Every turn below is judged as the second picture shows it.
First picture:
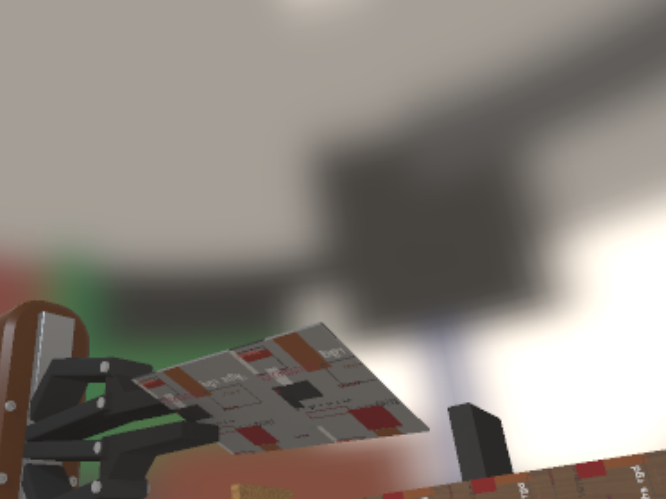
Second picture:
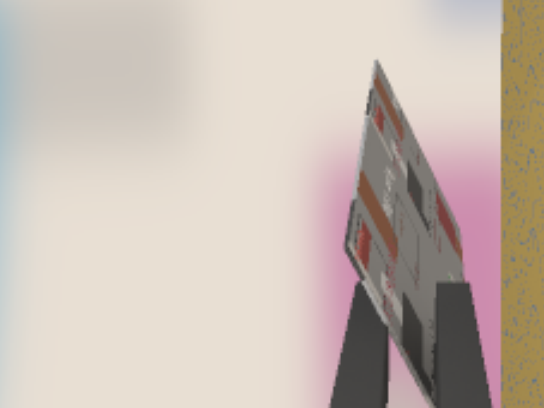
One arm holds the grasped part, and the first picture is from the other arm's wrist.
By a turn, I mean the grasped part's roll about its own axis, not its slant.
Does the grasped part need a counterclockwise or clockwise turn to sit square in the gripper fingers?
Clockwise
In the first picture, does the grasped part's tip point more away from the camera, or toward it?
Toward
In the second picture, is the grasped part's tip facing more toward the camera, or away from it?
Away
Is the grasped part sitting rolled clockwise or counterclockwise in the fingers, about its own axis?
Counterclockwise
